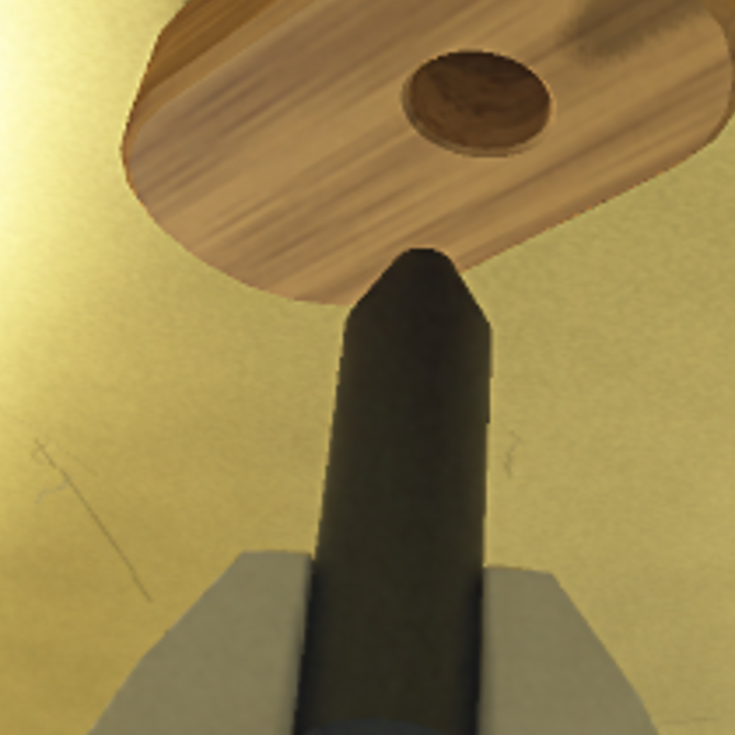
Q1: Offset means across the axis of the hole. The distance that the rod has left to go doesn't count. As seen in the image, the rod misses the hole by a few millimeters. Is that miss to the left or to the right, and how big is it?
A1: To the left, 1.7 mm
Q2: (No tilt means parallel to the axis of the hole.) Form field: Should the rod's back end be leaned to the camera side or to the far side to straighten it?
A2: The back end should be leaned 6° to the far side.
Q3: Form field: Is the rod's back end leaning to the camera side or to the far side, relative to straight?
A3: The back end leans 6° to the camera side.
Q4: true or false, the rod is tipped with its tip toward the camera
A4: false
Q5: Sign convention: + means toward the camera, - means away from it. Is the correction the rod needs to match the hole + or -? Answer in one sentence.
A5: The correction is +.
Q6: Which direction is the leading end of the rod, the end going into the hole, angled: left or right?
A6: left
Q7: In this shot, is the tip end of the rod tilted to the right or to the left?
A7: It's tilted to the left.
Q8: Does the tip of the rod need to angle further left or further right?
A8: Further right
